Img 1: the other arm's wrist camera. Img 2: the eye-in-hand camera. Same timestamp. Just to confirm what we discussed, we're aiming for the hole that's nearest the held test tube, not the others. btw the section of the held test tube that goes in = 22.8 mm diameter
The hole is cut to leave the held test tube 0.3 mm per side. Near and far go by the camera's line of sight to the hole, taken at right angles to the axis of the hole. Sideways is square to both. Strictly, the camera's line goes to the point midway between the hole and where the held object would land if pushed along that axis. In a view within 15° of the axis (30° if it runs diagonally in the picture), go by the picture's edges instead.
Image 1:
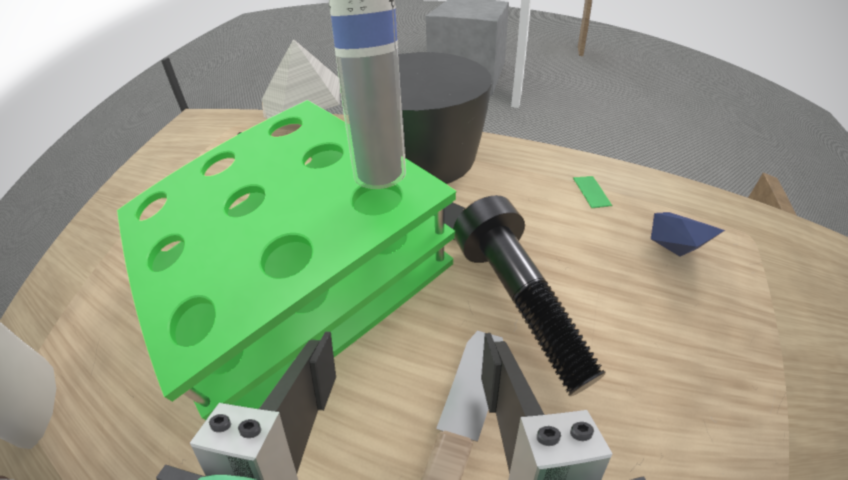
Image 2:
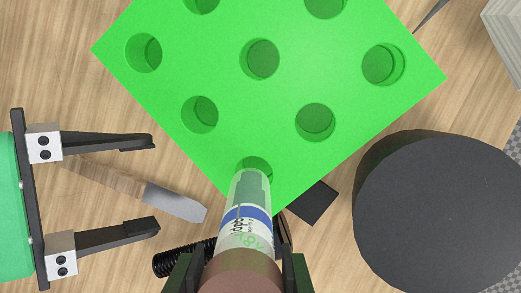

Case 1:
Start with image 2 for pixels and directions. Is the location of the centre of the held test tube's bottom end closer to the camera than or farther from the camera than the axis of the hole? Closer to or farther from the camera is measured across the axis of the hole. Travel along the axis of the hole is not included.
Farther

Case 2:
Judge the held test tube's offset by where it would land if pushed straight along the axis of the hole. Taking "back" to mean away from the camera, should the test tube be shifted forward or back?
forward

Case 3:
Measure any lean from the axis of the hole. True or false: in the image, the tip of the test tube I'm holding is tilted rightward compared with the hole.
False
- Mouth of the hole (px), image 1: (376, 196)
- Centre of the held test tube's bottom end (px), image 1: (380, 176)
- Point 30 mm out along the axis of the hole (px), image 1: (367, 141)
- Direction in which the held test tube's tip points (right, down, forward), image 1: [0.03, 0.75, 0.66]
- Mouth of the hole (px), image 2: (253, 174)
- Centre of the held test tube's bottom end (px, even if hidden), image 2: (250, 185)
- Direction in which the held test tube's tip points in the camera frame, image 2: [0.00, -0.23, 0.97]
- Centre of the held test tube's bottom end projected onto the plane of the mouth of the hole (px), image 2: (253, 179)
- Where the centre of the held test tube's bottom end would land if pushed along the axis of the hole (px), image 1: (383, 196)
